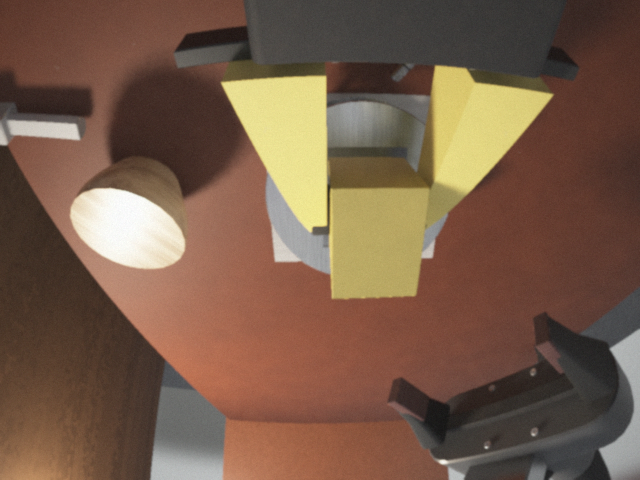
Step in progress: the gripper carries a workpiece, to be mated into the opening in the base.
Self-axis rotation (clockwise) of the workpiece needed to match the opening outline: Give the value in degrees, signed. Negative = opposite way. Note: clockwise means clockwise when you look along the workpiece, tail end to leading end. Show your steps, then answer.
Across its leading end, its midline runs from (329, 204) to (400, 203)
Matched to the opening, that would run from (329, 204) to (400, 203)
So it's rolled about 0°
Answer: 0
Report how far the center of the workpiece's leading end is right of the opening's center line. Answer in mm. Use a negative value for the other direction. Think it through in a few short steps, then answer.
Leading end at (365, 204), opening at (363, 199)
Gap along the axis ≈ 6.6 mm
Pushed straight in, it lands at (363, 199)
Its miss has a component of 0.1 px right
Scale that way ≈ 1.99 px/mm
Offset = 0.1 / 1.99 = 0.1 mm
Answer: 0.1
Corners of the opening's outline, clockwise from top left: (320, 147), (407, 147), (400, 245), (323, 247)
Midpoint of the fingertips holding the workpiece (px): (368, 225)
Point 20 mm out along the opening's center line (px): (368, 215)
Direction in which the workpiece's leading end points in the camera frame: [0.00, -0.47, 0.88]
